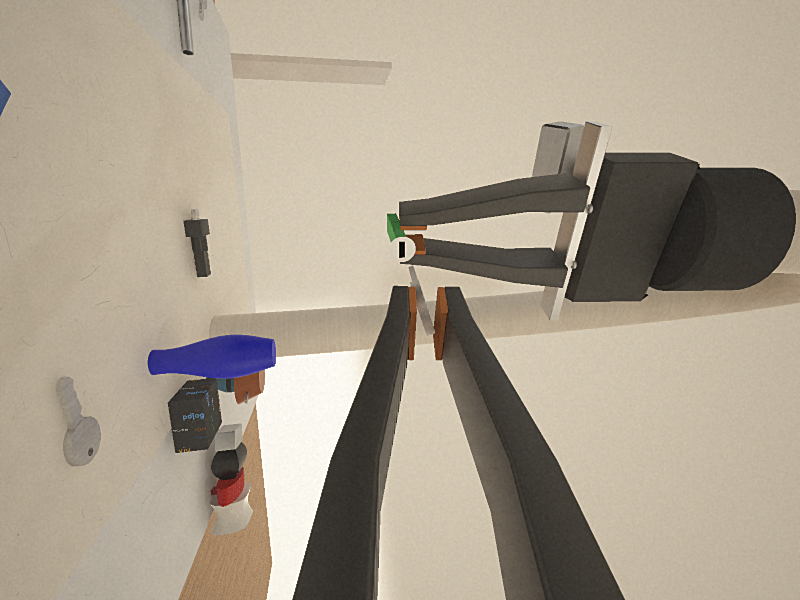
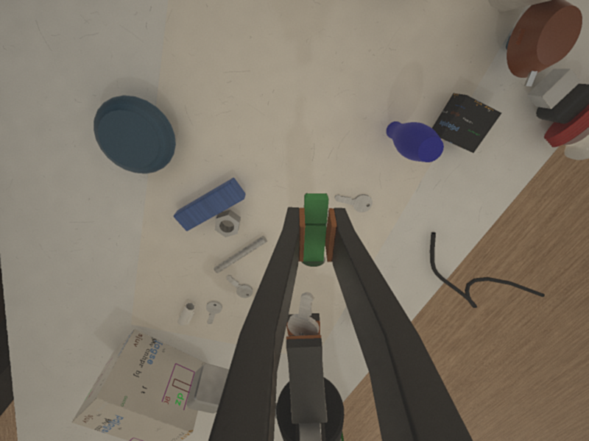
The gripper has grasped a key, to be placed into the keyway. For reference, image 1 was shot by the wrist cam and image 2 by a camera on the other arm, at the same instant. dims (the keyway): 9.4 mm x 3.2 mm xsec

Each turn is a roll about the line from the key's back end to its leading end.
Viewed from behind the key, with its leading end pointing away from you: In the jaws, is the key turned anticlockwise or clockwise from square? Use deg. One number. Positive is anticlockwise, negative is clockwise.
19
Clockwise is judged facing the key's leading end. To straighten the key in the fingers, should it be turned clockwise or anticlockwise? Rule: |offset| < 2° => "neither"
Anticlockwise
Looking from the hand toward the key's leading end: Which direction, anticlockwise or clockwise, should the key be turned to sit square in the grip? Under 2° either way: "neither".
Clockwise
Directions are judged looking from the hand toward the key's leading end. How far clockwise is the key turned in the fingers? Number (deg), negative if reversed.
-19
